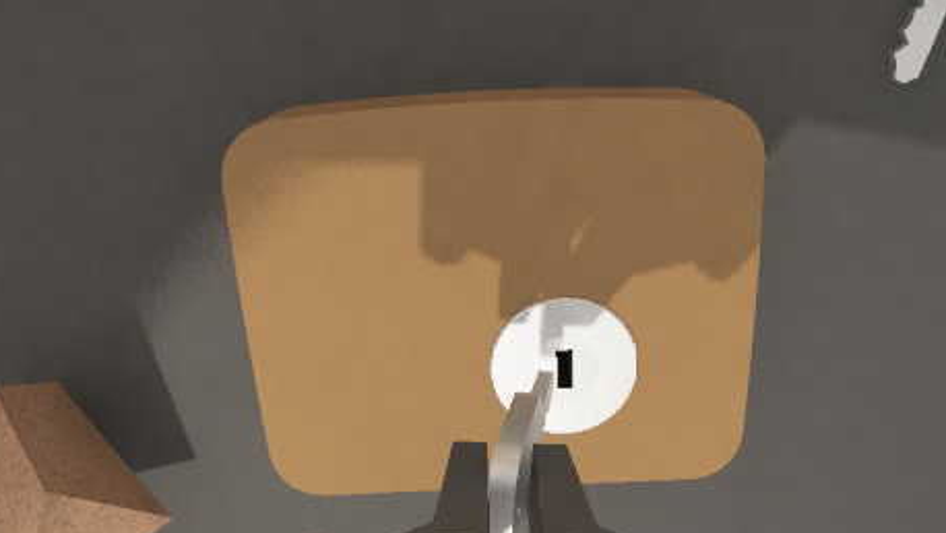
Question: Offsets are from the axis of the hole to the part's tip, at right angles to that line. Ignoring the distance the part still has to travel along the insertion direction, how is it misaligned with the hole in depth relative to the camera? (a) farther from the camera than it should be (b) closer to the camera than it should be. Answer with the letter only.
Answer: b
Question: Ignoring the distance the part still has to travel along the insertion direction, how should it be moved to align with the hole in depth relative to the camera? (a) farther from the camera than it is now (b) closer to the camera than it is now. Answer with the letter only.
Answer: a
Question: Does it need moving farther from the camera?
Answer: Yes.
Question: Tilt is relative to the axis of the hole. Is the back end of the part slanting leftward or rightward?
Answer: It slants leftward.
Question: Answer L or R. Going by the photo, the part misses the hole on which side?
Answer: L
